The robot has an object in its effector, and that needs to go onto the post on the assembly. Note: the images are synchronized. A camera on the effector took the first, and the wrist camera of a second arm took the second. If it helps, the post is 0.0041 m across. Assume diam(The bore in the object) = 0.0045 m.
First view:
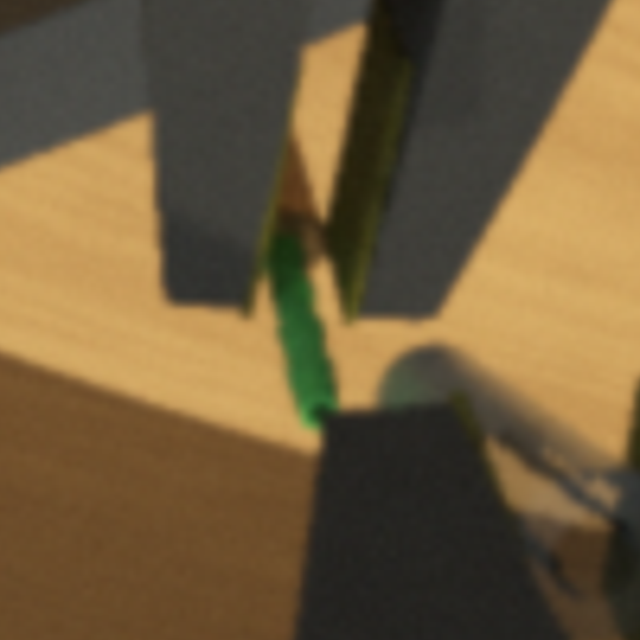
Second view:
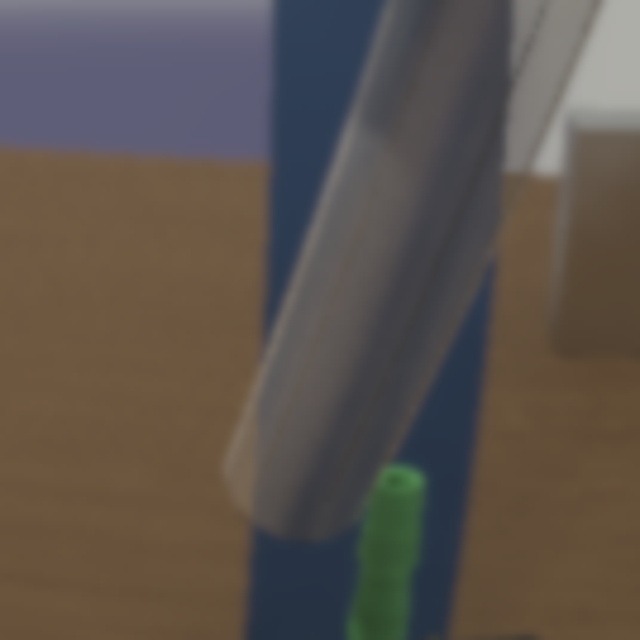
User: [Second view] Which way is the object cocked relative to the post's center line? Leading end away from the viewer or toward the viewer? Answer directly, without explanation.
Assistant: Away
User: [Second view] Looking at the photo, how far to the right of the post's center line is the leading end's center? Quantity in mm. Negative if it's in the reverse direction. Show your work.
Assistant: Leading end at (295,483), post at (398,479)
Gap along the axis ≈ 2.0 mm
Pushed straight on, it lands at (292,511)
Its miss has a component of 101.6 px to the left
Scale that way ≈ 15.57 px/mm
Offset = 101.6 / 15.57 = 6.5 mm
Answer: -6.5
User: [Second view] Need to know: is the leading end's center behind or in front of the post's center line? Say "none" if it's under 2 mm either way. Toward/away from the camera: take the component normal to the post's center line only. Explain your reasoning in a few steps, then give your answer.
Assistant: The second view: leading end at (295,483), post at (398,479)
The first view: leading end at (433,399), post at (320,414)
Let g be the gap along the axis, d the offset away from the second view's camera, and s the offset to the right in the second view
s ≈ -6.5 mm
In the second view it looks -0.9 mm out along the axis: 0.88 g + 0.48 d + 0.02 s = -0.9
In the first view it looks 8.4 mm across the axis (right is positive): -0.61 d - 0.79 s = 8.4
Solving: g = 2.0 mm, d = -5.4 mm
Answer: In front
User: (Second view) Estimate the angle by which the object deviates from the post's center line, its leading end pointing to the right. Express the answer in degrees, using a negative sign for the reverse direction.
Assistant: -13
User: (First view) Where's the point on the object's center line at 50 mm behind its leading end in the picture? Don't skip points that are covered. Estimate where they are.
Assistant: (594,556)
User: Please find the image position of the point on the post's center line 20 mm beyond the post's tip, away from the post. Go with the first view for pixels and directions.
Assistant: (358,580)
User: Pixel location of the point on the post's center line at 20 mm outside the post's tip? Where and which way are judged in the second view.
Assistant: (430,188)
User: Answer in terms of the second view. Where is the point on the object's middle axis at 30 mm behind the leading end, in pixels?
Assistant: (456,100)
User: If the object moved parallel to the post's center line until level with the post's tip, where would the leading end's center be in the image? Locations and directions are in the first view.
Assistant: (428,385)
